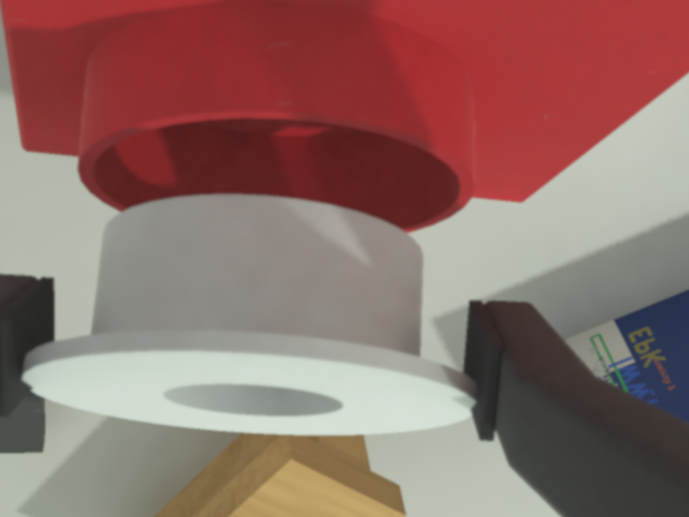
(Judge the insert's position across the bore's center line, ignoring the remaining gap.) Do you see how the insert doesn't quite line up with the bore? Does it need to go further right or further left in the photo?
It needs to go further right.
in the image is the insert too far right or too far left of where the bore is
too far left
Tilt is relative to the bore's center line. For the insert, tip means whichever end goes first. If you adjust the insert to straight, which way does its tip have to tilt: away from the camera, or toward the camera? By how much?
Toward the camera, 2.1 degrees
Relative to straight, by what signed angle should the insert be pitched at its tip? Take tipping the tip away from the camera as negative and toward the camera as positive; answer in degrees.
+2.1°
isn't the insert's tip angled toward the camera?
no
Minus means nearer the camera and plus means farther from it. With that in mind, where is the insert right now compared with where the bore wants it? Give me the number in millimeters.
+3.2 mm
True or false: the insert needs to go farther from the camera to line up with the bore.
False
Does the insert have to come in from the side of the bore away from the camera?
Yes
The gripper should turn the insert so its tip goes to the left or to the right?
So the tip goes to the left.
